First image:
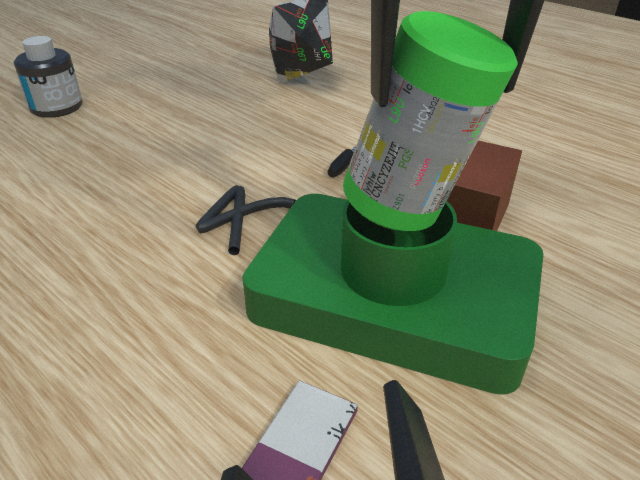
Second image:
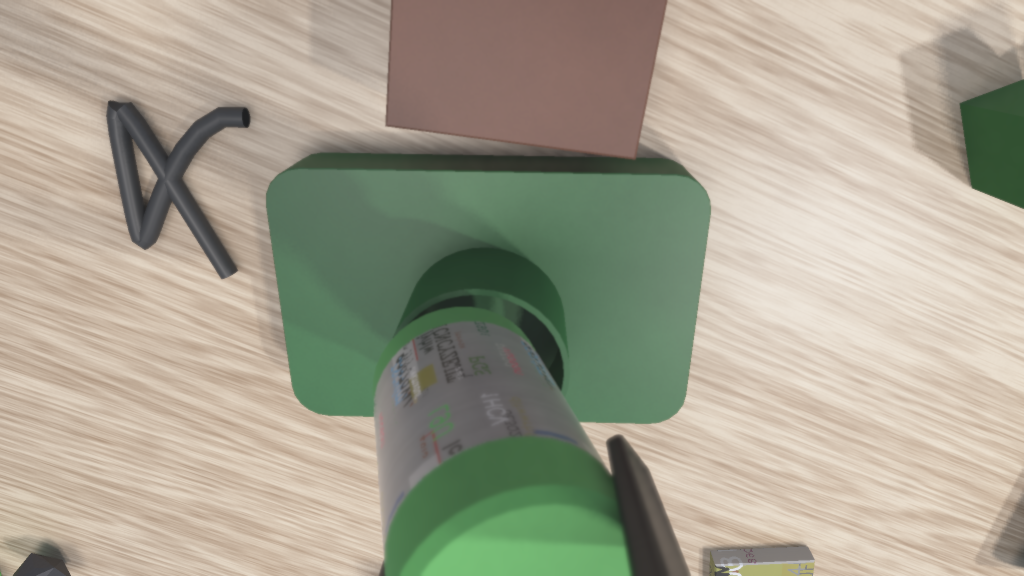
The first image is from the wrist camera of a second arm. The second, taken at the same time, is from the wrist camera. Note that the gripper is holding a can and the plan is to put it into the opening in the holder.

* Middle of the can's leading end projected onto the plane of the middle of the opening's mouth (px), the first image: (388, 210)
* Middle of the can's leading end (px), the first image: (389, 200)
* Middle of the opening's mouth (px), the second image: (478, 373)
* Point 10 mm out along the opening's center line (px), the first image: (401, 195)
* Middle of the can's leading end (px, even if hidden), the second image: (456, 380)
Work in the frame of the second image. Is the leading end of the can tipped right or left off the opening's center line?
Left
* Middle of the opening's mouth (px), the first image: (399, 214)
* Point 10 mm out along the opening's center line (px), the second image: (475, 393)
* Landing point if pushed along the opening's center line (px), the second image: (458, 370)
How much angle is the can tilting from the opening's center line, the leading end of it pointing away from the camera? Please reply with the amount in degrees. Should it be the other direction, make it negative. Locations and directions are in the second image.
5
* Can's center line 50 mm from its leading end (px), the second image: (496, 502)
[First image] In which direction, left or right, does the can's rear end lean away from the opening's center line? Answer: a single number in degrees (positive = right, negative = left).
15
